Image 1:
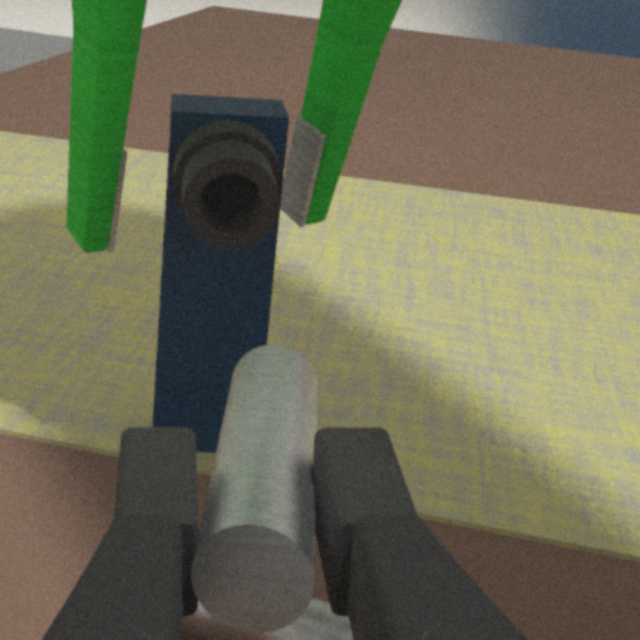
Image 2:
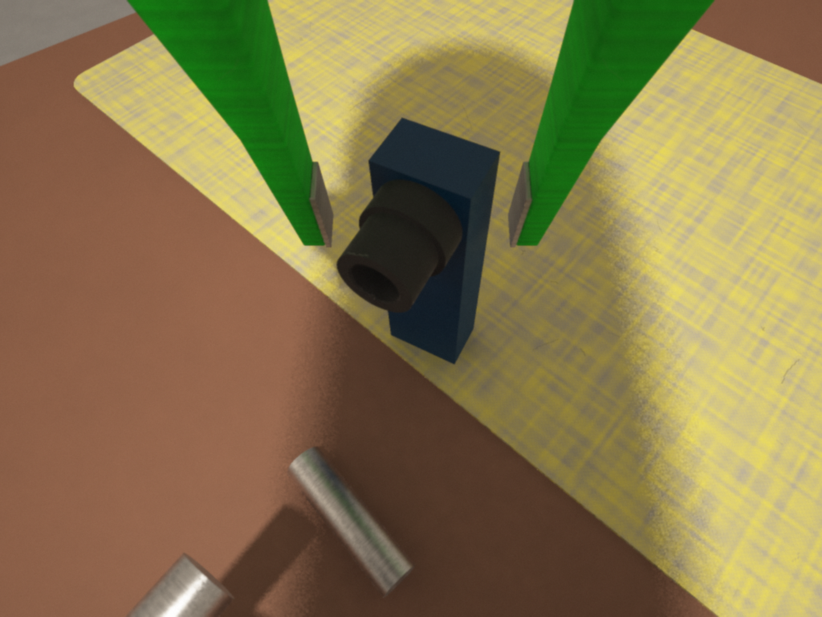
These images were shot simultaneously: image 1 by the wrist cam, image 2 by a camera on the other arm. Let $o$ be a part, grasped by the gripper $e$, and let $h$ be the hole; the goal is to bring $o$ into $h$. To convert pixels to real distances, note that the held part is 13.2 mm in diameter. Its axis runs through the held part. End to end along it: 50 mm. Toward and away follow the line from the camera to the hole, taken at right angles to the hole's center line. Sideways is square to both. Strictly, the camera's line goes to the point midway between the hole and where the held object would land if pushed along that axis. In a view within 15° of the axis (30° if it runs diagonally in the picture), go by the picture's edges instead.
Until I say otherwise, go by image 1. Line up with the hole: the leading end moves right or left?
left

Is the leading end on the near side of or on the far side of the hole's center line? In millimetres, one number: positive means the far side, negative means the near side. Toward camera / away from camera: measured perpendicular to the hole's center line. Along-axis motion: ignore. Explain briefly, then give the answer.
Image 1: leading end at (274, 384), hole at (231, 204)
Image 2: leading end at (208, 575), hole at (373, 284)
Let g be the gap along the axis, d the offset away from image 1's camera, and s the offset to the right in image 1
s ≈ 2.3 mm
In image 1 it looks 28.6 mm out along the axis: 0.35 g + 0.94 d - 0.01 s = 28.6
In image 2 it looks 64.1 mm out along the axis: 0.9 g + 0.36 d - 0.25 s = 64.1
Solving: g = 70.1 mm, d = 4.3 mm
Answer: 4.3

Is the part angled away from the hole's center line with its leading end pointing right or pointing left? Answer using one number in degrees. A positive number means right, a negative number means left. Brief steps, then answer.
Leading end at (274, 384)
30 mm back along its center line: (263, 484)
If it were straight, that would be at (296, 505)
The difference has a component of 29.8 px left
At about 7.91 px/mm, that's 29.8 / 7.91 = 3.8 mm
Its tail end leans asin(3.8 / 30) = 7° that way, so its leading end points right
Answer: 7

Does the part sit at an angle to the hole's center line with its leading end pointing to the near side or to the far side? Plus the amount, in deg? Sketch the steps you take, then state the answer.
Leading end at (274, 384)
30 mm back along its center line: (263, 484)
If it were straight, that would be at (296, 505)
The difference has a component of 23.4 px to the near side
At about 6.67 px/mm, that's 23.4 / 6.67 = 3.5 mm
Its tail end leans asin(3.5 / 30) = 7° that way, so its leading end points to the far side
Answer: far side, 7 degrees

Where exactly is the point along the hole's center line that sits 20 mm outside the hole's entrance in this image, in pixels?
(236, 238)

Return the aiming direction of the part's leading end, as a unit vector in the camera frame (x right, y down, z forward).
[0.14, -0.23, 0.96]

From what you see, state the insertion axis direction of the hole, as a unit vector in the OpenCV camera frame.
[0.00, -0.33, 0.94]

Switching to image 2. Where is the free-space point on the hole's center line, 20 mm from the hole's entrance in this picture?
(330, 350)

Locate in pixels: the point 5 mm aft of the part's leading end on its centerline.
(188, 599)

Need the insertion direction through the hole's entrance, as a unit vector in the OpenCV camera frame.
[0.46, -0.77, 0.45]

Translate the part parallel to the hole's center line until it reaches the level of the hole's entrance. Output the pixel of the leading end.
(386, 298)

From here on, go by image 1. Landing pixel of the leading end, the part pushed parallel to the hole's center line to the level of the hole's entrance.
(244, 222)

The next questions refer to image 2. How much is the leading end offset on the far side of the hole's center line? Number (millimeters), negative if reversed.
2.6
